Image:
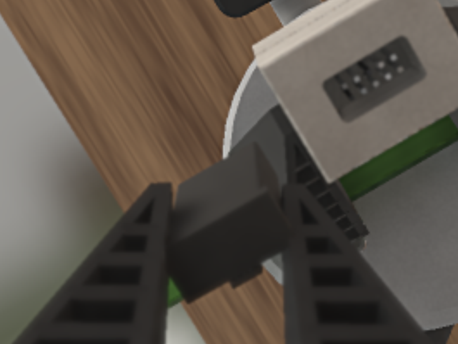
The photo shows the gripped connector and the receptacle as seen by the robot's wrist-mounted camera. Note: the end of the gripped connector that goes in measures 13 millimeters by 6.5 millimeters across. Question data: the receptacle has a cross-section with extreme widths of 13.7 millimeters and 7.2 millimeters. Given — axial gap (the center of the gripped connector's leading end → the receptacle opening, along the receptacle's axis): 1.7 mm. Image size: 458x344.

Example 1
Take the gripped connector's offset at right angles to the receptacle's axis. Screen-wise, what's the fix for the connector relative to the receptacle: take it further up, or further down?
Take it further up on the screen.
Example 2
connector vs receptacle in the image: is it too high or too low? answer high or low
low
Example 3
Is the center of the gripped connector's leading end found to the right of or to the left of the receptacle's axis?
Left
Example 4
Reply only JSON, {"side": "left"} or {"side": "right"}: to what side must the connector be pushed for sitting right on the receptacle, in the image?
{"side": "right"}
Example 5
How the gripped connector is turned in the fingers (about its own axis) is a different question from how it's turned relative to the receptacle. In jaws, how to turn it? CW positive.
+31°
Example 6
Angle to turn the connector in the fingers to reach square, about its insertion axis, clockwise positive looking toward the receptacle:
+31°
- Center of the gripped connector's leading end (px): [227, 181]
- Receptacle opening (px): [374, 79]
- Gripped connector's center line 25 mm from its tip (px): [226, 248]
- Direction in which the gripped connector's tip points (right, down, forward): [-0.02, -0.18, 0.98]
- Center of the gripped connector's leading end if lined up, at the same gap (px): [376, 81]
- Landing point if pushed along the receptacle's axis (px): [227, 178]
